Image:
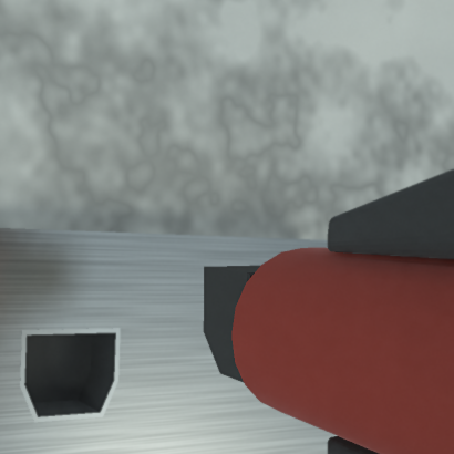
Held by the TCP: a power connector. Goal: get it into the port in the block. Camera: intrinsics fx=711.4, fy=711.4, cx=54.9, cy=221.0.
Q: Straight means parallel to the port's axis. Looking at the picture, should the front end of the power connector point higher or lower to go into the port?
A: lower
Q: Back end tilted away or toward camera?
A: toward
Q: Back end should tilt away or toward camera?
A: away
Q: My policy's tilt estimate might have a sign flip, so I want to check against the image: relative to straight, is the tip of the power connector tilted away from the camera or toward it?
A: The tip is tilted away from the camera.
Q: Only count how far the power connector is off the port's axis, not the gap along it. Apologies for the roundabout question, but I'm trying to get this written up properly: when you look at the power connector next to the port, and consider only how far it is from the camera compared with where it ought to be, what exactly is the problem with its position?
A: It's too far from the camera
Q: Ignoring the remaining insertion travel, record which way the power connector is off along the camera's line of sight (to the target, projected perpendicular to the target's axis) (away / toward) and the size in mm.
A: Away, 4 mm
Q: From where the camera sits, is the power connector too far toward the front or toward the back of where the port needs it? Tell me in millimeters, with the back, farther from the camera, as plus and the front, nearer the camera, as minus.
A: +4 mm
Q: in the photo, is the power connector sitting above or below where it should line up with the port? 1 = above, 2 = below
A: 1
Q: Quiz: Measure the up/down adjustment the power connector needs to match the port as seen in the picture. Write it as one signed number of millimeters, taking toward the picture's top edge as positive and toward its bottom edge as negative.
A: -15 mm
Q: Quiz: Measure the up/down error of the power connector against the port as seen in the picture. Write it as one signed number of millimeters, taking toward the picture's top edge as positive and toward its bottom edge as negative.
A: +15 mm
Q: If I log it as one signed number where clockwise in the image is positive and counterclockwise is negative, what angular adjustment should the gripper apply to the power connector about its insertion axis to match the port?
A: 2.2°
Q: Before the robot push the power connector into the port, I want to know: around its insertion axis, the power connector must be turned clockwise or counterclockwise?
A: Clockwise
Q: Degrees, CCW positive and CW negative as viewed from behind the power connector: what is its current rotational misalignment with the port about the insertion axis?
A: 2.2°
